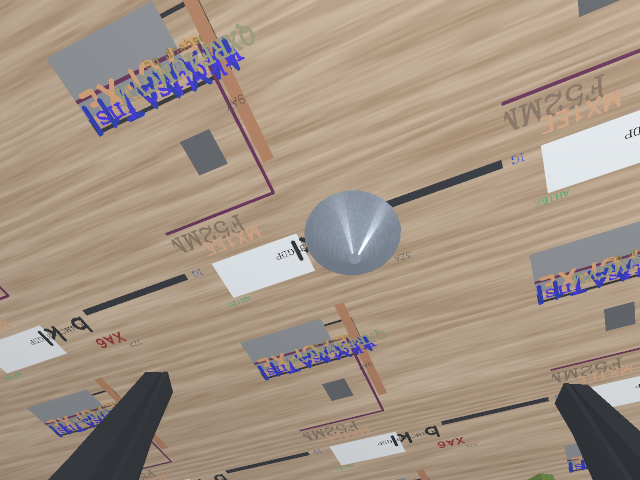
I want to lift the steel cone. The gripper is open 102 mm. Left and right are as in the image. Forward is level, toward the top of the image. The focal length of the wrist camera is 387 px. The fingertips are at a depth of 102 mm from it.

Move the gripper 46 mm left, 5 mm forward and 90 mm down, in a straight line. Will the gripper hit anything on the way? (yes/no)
yes

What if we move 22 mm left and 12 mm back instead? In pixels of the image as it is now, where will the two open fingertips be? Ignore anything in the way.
(100, 408) and (463, 419)

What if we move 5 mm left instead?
(153, 380) and (540, 392)

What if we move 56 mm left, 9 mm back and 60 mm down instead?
(93, 277) and (338, 283)

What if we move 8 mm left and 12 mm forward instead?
(129, 348) and (538, 359)

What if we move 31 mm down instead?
(204, 307) and (510, 314)

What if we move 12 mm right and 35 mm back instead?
(231, 460) and (565, 471)
